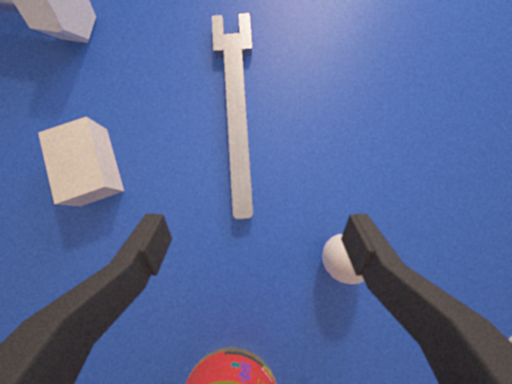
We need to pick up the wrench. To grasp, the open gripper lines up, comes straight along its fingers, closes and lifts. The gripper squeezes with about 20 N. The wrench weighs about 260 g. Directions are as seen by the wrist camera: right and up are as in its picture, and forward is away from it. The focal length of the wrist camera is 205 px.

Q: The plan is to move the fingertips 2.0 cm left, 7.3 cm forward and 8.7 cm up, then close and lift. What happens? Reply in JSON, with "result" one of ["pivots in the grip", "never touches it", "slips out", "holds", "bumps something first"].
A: {"result": "holds"}
